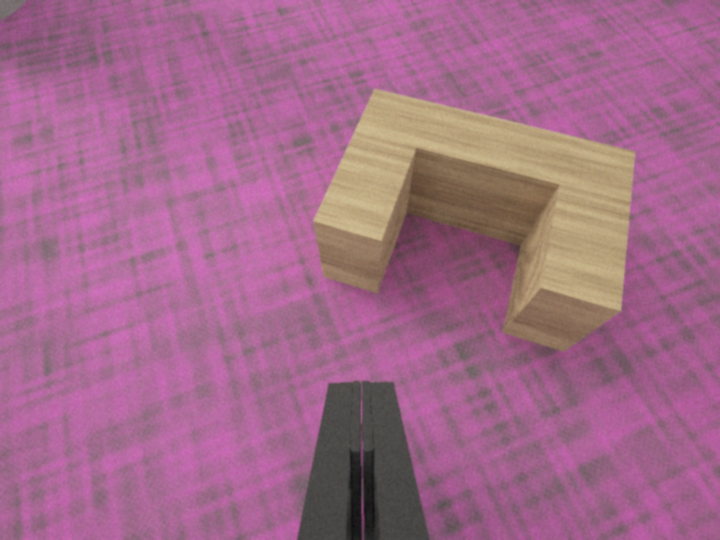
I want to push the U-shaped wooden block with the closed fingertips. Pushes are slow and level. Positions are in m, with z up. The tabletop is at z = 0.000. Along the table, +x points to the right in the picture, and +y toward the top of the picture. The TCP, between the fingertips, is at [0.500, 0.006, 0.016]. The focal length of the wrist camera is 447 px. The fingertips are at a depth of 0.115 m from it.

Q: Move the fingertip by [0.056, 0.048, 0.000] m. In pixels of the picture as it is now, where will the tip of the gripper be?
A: [545, 252]

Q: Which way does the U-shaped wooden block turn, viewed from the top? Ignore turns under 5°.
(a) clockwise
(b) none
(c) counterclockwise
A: c

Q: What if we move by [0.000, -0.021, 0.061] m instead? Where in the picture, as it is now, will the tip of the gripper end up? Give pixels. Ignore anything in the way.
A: [360, 529]
